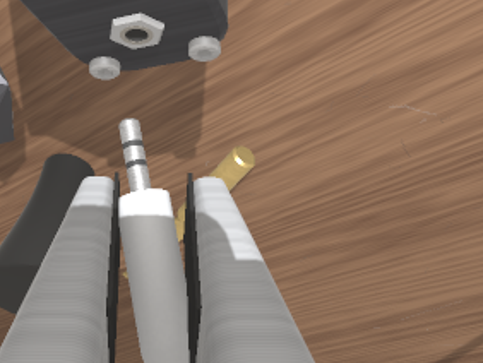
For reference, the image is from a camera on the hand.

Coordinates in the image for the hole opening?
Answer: x=136, y=35

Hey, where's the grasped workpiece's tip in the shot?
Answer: x=128, y=121

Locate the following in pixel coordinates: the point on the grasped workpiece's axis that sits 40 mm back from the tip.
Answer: x=170, y=355

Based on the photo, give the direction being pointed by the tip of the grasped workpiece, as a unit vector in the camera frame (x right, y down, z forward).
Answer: [-0.17, -0.96, 0.22]

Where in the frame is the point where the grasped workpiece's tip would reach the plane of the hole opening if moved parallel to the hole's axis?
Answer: x=129, y=36

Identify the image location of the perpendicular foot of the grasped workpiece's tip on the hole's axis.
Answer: x=135, y=119

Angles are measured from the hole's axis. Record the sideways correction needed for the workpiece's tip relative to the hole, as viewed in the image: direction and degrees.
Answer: Right, 10°

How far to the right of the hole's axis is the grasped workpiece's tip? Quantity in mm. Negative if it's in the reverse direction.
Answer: -1

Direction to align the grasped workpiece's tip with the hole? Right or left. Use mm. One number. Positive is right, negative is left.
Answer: 1

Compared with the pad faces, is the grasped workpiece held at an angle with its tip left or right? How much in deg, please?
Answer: left, 10°
